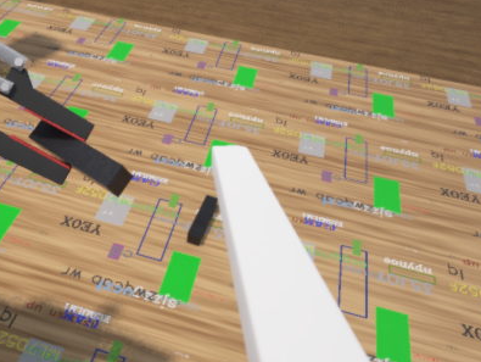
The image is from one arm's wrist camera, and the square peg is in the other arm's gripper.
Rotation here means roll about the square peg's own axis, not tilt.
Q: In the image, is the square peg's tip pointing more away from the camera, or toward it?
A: Toward

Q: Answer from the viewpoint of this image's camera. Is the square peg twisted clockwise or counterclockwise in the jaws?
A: Clockwise

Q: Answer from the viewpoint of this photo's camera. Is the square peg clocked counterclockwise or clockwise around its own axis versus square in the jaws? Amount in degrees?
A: Clockwise, 12°
